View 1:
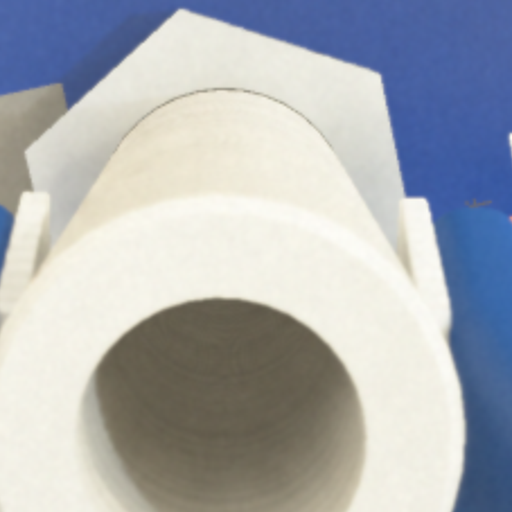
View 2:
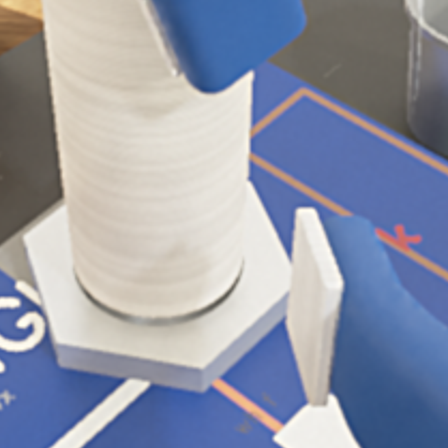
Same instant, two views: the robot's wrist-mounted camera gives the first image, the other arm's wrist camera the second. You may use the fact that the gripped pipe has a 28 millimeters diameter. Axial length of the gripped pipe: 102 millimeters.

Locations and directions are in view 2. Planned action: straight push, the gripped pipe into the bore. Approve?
Yes. It's lined up and straight, so push it straight in.
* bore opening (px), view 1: (224, 214)
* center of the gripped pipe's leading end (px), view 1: (224, 217)
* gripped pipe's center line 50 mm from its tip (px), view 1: (223, 292)
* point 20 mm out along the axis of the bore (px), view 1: (223, 239)
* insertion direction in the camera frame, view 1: [-0.01, -0.13, 0.99]
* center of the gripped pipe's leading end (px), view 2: (157, 249)
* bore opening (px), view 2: (158, 258)
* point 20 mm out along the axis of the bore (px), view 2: (155, 173)
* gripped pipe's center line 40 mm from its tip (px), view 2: (150, 63)
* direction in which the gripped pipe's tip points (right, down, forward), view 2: [0.06, 0.66, 0.75]
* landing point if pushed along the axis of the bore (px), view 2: (157, 258)
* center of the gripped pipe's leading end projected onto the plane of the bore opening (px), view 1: (224, 215)
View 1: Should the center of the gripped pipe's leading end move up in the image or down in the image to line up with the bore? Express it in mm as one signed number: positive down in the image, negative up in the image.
0
